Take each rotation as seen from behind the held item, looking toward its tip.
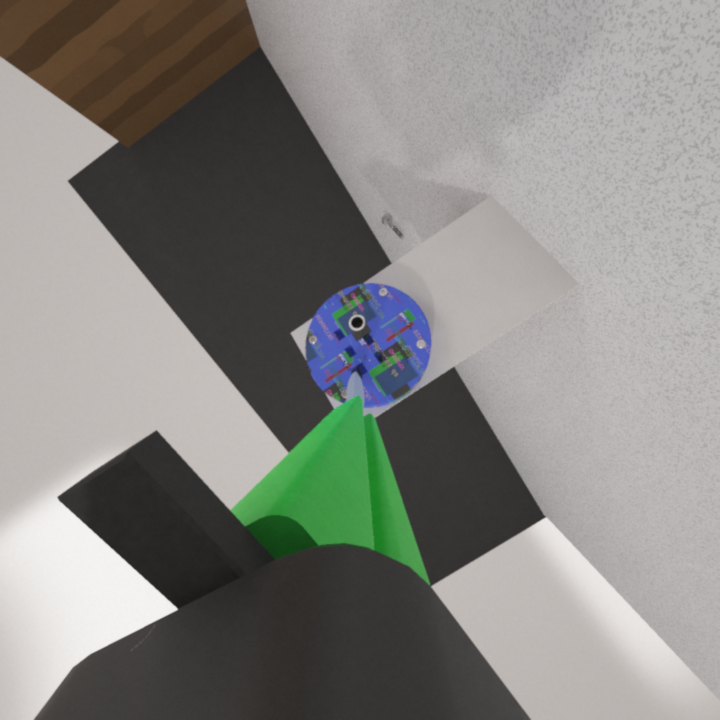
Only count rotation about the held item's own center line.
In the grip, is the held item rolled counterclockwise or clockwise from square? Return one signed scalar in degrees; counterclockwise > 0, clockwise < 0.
0
